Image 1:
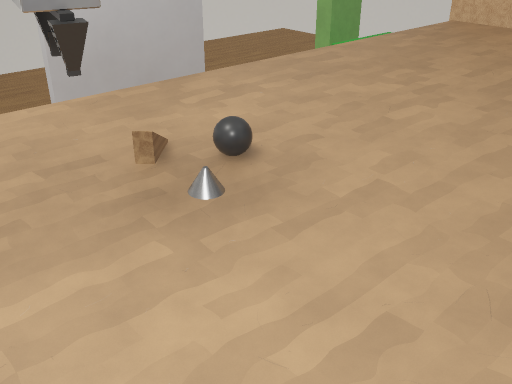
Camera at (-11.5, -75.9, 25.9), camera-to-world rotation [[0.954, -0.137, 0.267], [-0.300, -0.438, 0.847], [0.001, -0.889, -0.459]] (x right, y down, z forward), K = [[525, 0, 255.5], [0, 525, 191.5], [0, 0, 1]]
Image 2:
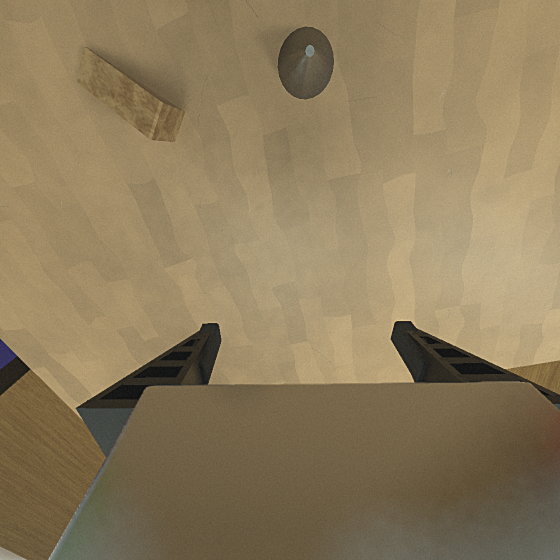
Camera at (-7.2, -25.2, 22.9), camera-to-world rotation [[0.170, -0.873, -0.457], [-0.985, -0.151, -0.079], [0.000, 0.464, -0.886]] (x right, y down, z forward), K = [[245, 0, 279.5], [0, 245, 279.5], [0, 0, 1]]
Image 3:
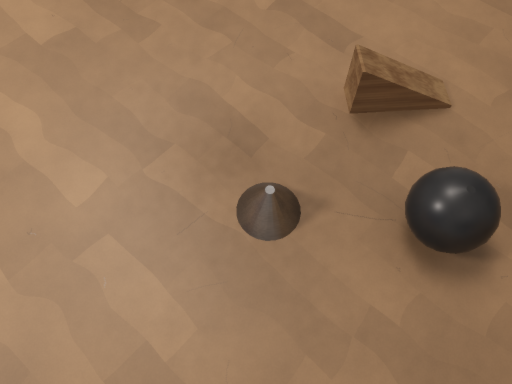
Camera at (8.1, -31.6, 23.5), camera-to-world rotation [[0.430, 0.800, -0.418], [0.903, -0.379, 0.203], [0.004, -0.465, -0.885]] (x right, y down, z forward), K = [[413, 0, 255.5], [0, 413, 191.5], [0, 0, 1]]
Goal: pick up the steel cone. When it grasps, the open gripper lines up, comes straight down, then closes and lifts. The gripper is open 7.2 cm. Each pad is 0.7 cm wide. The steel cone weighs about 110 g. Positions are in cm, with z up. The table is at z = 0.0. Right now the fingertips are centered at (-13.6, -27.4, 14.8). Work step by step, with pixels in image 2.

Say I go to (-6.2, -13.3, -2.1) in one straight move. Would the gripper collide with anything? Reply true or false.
Path of the gripper's tip: (306, 331) to (143, 111)
Height above the table: 14.8 cm to -2.1 cm
After 20.4 cm, a finger hits the table at (199, 118).
Answer: true
